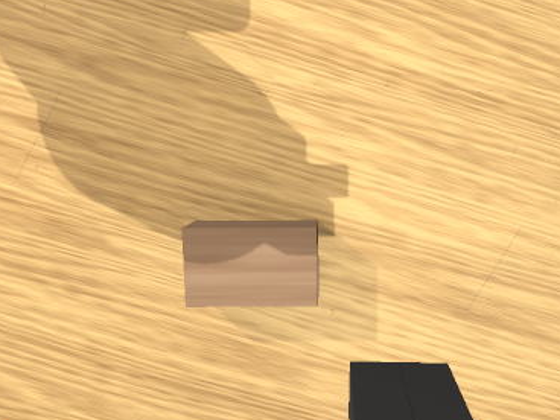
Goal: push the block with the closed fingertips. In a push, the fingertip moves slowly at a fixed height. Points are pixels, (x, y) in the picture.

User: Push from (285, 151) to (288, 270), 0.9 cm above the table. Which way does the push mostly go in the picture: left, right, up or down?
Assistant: down

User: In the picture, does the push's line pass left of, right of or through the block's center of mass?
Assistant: Right of it

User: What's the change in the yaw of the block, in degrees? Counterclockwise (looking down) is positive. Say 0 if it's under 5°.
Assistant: -24
